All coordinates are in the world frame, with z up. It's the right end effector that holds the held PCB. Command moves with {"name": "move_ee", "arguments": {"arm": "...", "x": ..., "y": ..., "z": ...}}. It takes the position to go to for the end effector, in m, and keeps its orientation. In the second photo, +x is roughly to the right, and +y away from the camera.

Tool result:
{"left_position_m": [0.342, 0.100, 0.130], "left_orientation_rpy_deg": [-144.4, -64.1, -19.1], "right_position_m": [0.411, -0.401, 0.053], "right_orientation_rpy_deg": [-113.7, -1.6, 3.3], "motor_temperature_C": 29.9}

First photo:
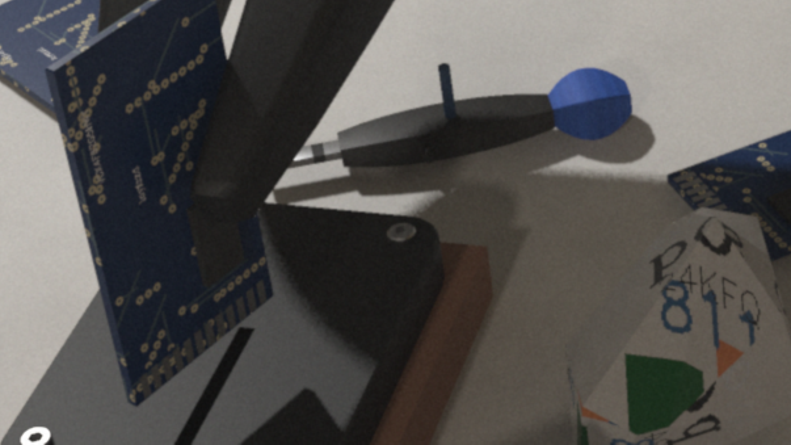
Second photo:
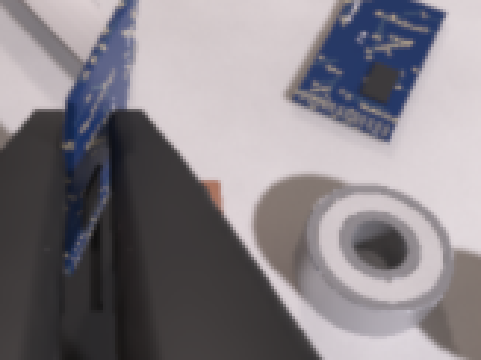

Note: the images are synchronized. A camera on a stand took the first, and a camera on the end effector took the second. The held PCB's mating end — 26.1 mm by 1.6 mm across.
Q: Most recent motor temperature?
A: 29.9 C
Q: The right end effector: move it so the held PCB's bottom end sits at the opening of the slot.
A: {"name": "move_ee", "arguments": {"arm": "right", "x": 0.412, "y": -0.403, "z": 0.044}}
